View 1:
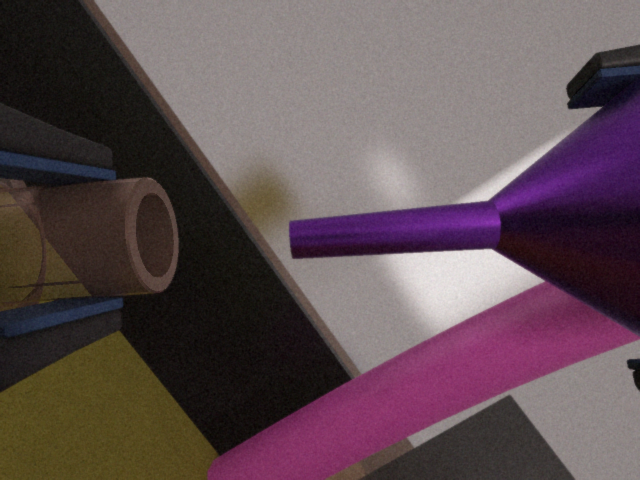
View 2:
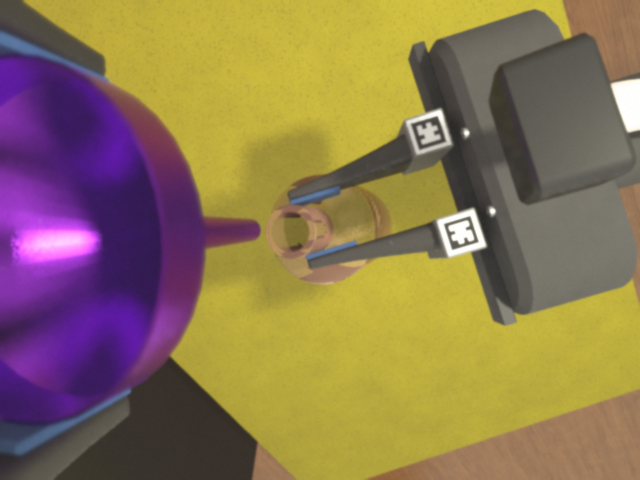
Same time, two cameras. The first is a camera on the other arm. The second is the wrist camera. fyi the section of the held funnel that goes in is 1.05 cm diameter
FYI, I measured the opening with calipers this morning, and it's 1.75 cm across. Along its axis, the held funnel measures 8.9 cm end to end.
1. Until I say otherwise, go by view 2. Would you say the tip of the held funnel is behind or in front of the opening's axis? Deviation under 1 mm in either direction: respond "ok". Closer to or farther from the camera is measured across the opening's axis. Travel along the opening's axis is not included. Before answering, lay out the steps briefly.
View 2: tip at [250, 230], opening at [290, 231]
View 1: tip at [291, 239], opening at [156, 235]
Let g be the gap along the axis, d the offset away from view 2's camera, and s the offset downward in view 2
s ≈ -1.8 mm
In view 2 it looks 14.7 mm out along the axis: 0.34 g + 0.94 d + 0.01 s = 14.7
In view 1 it looks 26.9 mm out along the axis: 0.91 g + 0.39 d + 0.11 s = 26.9
Solving: g = 27.3 mm, d = 5.8 mm
So: Behind

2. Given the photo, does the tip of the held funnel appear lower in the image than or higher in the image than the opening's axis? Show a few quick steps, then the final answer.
Tip at [250, 230], opening at [290, 231]
Gap along the axis ≈ 27.2 mm
Pushed straight in, it lands at [277, 228]
Its miss has a component of 4.1 px toward the top of the picture
Scale that way ≈ 2.29 px/mm
Offset = 4.1 / 2.29 = 1.8 mm
So: Higher

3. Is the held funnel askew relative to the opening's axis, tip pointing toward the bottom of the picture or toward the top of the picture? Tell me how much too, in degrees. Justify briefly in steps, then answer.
Tip at [250, 230]
50 mm back along its center line: [163, 234]
If it were straight, that would be at [164, 234]
The difference has a component of 0.3 px toward the bottom of the picture
At about 3.94 px/mm, that's 0.3 / 3.94 = 0.1 mm
Its rear end leans asin(0.1 / 50) = 0° that way
So: 0 degrees

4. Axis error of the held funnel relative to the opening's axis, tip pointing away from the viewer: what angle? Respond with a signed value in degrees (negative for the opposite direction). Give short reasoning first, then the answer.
Tip at [250, 230]
50 mm back along its center line: [163, 234]
If it were straight, that would be at [164, 234]
The difference has a component of 0.9 px away from the viewer
At about 3.37 px/mm, that's 0.9 / 3.37 = 0.3 mm
Its rear end leans asin(0.3 / 50) = 0° that way
So: 0

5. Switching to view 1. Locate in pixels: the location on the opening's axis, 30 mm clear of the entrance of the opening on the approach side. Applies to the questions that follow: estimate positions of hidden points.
[301, 224]

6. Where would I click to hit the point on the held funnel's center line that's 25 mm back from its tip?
[406, 231]

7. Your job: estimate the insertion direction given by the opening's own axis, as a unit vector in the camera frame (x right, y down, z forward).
[-1.00, 0.07, 0.03]

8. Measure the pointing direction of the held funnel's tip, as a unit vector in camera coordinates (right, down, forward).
[-1.00, 0.08, 0.03]

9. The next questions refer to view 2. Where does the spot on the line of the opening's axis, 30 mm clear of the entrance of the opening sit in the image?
[261, 234]

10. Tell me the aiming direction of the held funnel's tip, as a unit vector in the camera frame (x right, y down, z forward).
[0.28, -0.05, 0.96]

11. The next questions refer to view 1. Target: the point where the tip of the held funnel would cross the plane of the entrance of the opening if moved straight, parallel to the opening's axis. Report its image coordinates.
[168, 249]
